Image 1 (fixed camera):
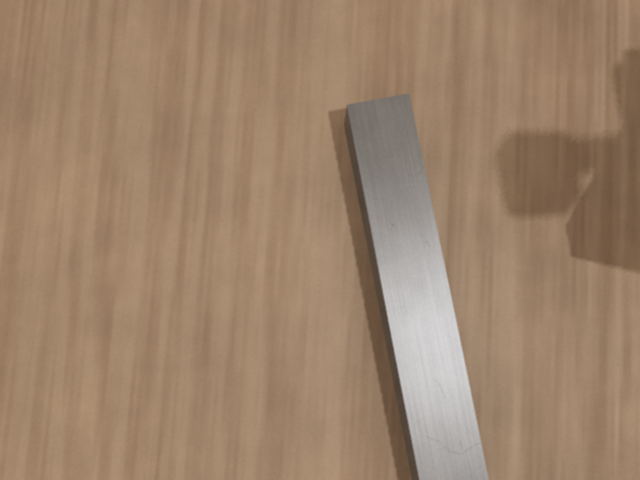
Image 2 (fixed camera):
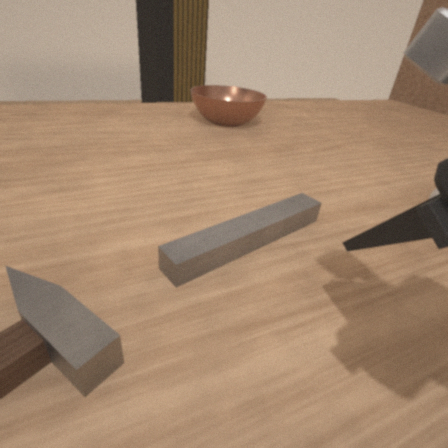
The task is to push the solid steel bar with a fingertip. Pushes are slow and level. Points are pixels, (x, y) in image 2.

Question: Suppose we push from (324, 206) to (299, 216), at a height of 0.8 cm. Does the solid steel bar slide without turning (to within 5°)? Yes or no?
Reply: Yes
